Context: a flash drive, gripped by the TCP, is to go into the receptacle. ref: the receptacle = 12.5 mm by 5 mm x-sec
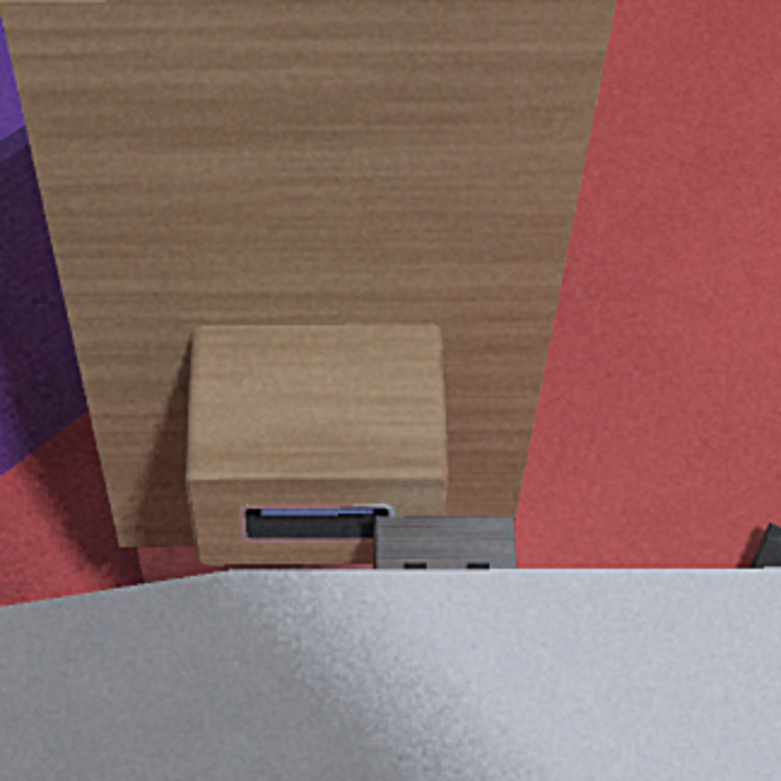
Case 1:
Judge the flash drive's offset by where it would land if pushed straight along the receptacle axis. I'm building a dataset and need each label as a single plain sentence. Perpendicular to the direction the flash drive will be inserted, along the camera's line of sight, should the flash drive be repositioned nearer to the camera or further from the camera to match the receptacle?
It should be repositioned nearer to the camera.
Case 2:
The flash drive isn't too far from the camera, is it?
Yes, it is.
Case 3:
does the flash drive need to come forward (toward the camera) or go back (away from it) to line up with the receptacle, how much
forward, 1.1 mm
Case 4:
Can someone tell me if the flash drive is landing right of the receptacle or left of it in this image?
It's landing right of it.
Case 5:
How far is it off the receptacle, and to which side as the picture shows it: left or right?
10.9 mm to the right
